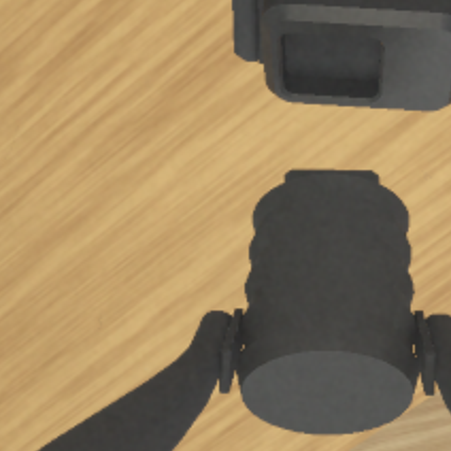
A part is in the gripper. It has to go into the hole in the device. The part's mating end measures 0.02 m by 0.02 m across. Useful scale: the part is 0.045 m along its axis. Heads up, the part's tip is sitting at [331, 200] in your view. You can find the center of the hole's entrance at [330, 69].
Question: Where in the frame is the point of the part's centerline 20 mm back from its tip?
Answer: [329, 277]

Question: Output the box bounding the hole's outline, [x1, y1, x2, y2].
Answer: [280, 34, 381, 101]

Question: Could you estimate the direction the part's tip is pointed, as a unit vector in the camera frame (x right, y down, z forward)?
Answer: [-0.01, -0.61, 0.79]

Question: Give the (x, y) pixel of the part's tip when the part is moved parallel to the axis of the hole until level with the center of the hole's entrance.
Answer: [339, 108]

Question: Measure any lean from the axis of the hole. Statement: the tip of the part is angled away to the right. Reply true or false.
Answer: false

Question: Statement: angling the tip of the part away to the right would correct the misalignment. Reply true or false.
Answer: true

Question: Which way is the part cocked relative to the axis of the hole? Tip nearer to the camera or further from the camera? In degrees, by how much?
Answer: Further, 11°

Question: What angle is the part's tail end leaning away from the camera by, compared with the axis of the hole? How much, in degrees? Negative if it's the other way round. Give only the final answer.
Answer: -11

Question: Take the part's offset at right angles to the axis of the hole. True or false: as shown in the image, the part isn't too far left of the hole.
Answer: True

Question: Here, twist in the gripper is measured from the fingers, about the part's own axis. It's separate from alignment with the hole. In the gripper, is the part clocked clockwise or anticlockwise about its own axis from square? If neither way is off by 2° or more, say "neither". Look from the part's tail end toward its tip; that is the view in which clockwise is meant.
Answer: neither

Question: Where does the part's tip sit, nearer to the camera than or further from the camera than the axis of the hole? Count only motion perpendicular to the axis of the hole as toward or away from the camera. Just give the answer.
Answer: Further

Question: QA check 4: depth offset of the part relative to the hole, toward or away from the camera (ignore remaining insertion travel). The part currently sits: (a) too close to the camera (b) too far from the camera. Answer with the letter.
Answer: b
